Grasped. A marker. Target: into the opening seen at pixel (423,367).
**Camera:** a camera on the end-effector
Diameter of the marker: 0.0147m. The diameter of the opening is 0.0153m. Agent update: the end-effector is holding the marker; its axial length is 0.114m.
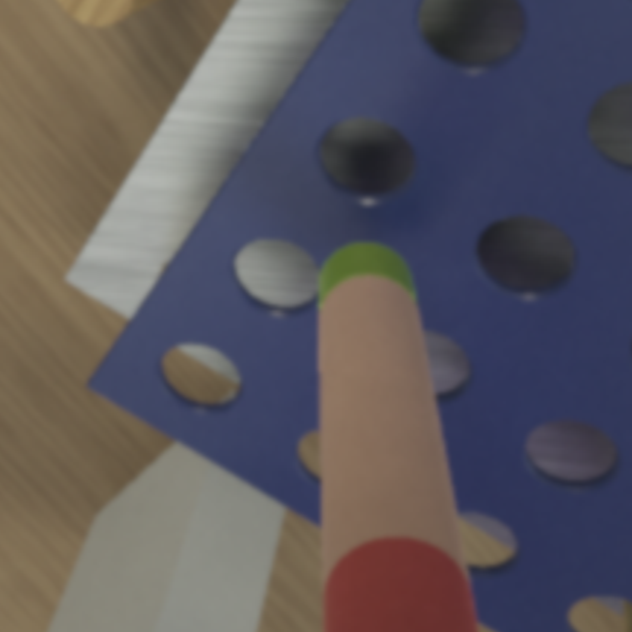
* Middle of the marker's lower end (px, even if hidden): (365, 282)
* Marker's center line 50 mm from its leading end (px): (388, 507)
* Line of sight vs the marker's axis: 29°
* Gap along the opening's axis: 9.8 mm
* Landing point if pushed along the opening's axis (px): (373, 243)
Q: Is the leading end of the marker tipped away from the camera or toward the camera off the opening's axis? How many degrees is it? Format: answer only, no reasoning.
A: Away, 13°
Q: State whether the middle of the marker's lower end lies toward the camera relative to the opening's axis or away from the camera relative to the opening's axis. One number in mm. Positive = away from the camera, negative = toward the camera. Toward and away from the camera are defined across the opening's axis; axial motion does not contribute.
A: -23.9
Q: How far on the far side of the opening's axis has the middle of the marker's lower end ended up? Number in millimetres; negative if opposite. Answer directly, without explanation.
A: -23.9
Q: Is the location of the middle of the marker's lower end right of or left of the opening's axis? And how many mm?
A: Left, 11.5 mm
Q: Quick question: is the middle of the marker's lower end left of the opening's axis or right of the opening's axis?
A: Left
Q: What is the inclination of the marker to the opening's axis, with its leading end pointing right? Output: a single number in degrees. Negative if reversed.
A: -9
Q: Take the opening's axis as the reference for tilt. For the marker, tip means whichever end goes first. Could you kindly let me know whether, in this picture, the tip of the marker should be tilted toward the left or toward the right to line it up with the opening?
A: The tip should be tilted toward the right.
